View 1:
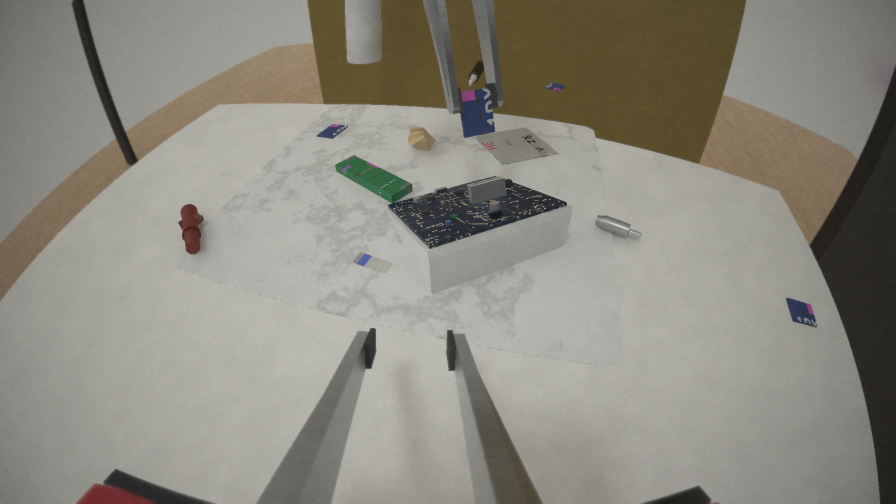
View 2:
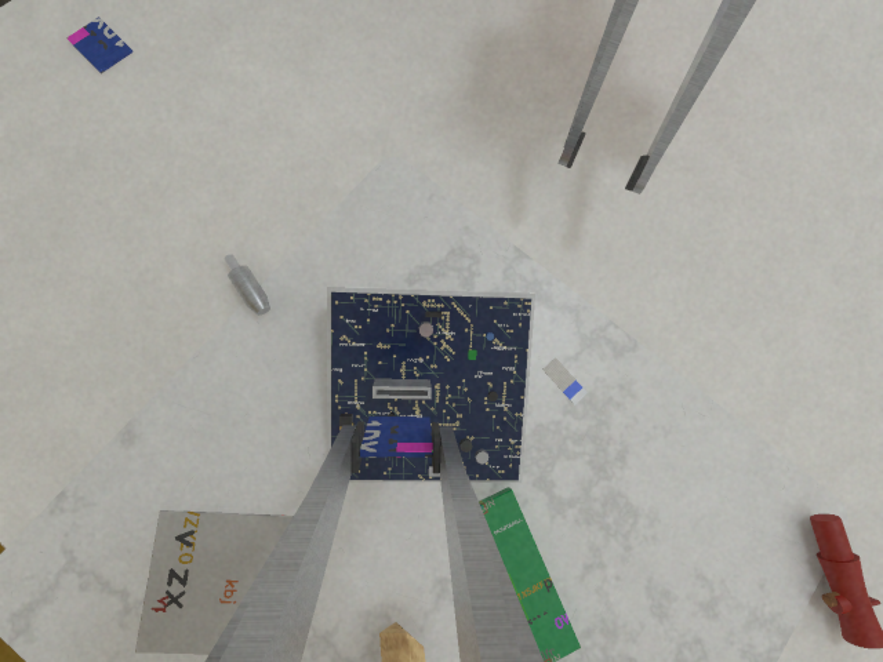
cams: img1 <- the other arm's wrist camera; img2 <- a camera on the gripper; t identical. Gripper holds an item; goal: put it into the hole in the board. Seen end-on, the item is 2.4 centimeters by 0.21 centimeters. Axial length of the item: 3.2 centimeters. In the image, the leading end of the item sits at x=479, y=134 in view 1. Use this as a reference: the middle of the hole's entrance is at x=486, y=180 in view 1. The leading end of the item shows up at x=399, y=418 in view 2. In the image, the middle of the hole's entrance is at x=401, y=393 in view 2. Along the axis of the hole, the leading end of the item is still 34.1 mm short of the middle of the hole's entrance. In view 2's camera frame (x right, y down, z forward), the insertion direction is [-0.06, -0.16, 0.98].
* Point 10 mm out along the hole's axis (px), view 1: x=484, y=167
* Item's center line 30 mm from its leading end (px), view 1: x=473, y=92
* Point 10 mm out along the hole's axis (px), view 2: x=401, y=399
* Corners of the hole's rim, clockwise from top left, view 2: x=376, y=389, x=427, y=390, x=427, y=396, x=376, y=395
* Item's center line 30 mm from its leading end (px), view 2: x=396, y=451
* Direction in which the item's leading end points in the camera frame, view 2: [-0.06, -0.16, 0.98]
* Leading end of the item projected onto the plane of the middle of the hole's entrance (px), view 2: x=401, y=393
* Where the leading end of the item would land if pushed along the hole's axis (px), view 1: x=486, y=180
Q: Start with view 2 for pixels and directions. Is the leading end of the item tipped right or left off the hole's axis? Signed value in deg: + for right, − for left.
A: 0.0
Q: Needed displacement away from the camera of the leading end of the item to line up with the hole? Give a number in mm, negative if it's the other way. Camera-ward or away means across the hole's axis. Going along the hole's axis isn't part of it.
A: 0.0
